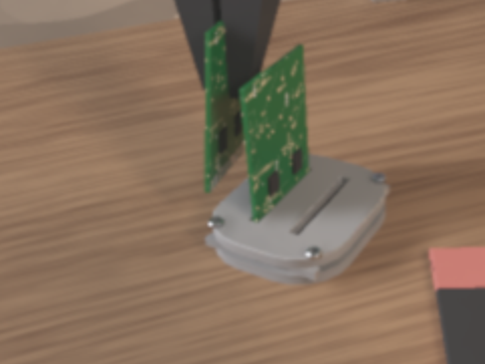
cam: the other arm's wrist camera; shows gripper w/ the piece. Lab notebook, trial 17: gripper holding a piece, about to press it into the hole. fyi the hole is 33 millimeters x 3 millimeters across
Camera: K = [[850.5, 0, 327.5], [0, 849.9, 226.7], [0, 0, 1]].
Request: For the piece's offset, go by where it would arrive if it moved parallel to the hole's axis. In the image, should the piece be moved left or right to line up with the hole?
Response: Right

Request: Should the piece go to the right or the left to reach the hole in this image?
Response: The right

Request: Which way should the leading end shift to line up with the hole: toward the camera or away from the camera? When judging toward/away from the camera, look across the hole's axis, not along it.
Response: Toward

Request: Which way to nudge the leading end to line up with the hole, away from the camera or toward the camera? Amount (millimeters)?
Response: 16.2 mm toward

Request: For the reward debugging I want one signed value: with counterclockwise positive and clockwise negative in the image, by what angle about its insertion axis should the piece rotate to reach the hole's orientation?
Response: -14°

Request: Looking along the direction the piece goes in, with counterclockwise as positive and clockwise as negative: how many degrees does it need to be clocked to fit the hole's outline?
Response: -14°

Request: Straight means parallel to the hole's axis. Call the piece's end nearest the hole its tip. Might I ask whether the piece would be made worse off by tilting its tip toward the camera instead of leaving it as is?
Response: Yes

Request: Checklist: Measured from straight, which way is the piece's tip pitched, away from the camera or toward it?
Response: The tip is pitched 6° toward the camera.

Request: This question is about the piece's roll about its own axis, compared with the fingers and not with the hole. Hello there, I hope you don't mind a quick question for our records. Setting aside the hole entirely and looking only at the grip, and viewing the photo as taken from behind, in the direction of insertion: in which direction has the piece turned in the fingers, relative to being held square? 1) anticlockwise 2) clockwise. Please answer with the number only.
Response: 1

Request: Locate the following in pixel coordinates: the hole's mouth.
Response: [320, 204]

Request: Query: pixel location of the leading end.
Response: [225, 171]

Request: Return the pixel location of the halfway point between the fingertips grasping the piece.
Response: [229, 94]

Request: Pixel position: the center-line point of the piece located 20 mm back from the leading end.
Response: [226, 111]

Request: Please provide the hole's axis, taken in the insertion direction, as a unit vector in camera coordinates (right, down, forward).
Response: [0.03, 0.80, 0.59]

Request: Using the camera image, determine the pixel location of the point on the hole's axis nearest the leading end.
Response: [320, 193]

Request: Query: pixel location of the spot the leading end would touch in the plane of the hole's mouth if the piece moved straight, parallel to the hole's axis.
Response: [226, 181]
